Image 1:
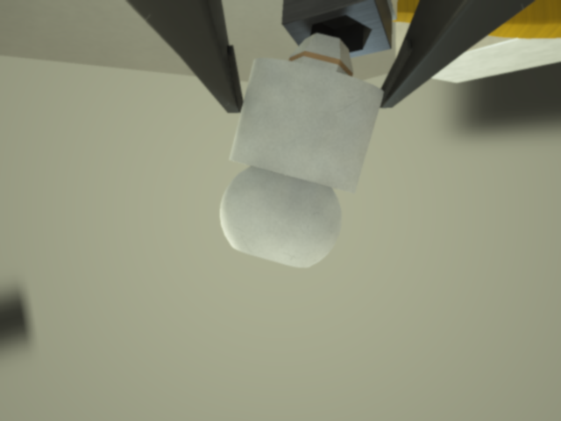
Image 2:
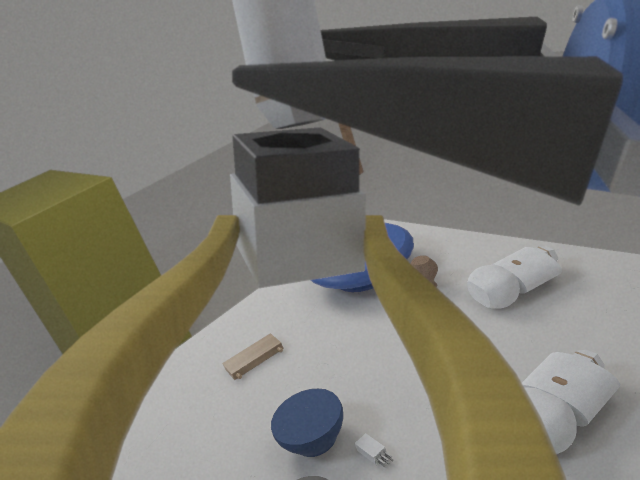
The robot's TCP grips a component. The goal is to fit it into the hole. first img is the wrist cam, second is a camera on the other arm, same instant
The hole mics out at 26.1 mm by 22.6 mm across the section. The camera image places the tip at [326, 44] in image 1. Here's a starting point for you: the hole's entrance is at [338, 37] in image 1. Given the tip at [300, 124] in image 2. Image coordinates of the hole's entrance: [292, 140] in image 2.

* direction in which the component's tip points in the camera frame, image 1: [0.26, -0.96, -0.10]

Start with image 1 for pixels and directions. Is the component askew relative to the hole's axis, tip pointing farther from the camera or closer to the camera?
closer

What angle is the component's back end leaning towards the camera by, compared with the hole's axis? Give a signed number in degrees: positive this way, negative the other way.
-11.2

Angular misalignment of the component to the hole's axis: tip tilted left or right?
right

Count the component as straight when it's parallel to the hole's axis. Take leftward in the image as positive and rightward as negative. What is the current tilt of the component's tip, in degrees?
-12.8°
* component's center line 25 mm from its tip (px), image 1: [309, 108]
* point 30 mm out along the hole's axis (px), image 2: [288, 37]
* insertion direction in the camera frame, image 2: [0.01, 0.93, 0.37]
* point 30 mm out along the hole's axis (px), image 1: [335, 110]
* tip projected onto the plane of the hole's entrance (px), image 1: [327, 34]
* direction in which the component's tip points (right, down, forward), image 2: [0.20, 0.97, 0.14]
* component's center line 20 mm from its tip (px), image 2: [287, 59]

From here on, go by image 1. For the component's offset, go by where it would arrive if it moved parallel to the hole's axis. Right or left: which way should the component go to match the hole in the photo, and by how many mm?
Right, 4.5 mm

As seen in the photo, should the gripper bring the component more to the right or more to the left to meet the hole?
It should bring it more to the right.
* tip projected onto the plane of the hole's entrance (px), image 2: [300, 137]

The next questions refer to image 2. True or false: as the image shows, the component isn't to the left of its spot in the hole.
True

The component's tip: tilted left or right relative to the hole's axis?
right

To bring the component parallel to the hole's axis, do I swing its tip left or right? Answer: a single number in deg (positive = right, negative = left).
-9.7
